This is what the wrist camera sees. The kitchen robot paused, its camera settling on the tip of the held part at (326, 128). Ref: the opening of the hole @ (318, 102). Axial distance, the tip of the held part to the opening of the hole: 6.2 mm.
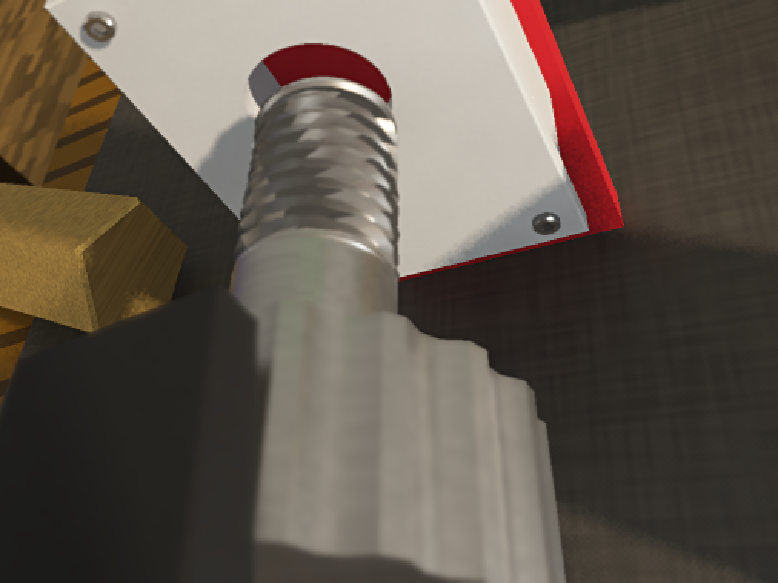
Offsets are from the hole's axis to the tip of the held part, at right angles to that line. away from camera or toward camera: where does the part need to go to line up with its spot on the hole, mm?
away from camera, 1.0 mm
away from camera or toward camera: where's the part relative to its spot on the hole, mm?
toward camera, 1.0 mm
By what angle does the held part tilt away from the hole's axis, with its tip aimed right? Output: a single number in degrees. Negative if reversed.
0
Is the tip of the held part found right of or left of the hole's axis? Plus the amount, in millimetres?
right, 1.6 mm
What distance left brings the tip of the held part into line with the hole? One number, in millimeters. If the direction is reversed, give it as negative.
1.6
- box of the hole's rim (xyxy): [244, 43, 392, 154]
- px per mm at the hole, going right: 7.0
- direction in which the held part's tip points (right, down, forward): [0.08, -0.76, 0.65]
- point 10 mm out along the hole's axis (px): (312, 152)
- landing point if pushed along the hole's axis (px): (329, 98)
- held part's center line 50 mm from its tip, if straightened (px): (294, 481)
